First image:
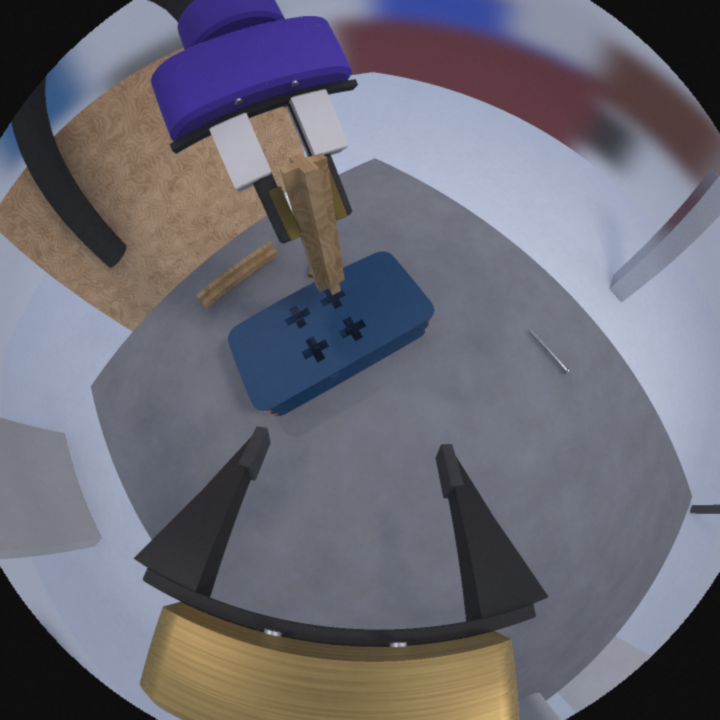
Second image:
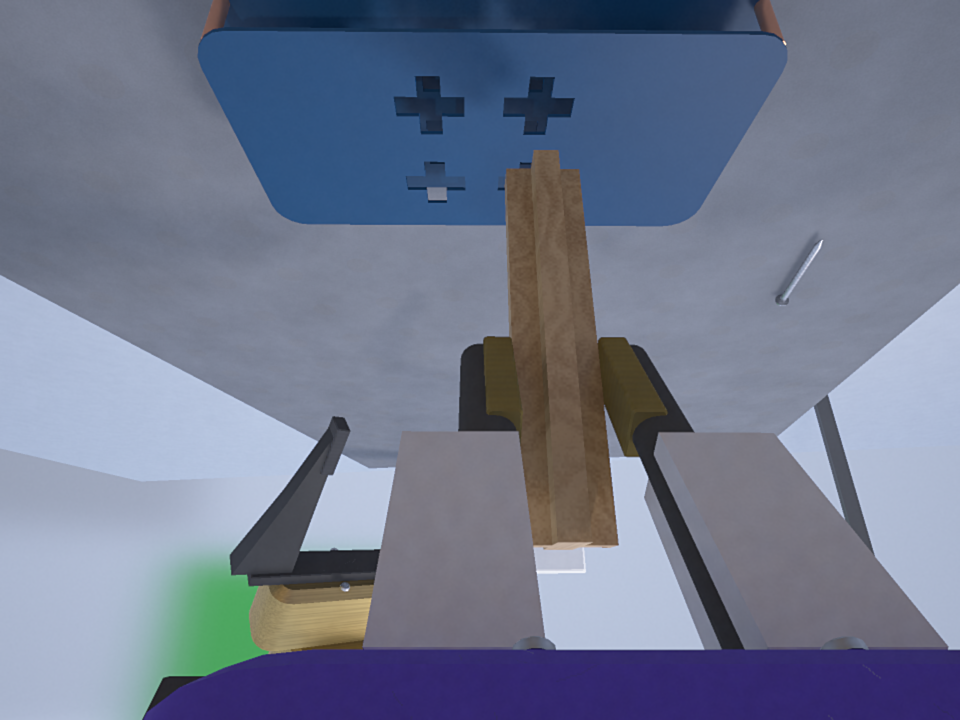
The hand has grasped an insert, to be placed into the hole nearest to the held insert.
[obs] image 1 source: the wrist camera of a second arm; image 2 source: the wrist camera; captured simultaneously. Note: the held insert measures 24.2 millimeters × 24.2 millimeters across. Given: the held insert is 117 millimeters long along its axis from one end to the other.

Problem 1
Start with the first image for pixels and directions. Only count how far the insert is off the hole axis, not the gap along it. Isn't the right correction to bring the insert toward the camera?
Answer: No

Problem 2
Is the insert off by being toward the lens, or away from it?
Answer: Toward the lens, 2.8 mm.

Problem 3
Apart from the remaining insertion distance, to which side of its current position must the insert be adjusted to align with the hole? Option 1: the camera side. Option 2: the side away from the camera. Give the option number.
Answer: 2

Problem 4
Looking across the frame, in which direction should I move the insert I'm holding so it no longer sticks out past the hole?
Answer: To the left.

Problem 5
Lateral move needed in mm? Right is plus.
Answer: -0.7 mm
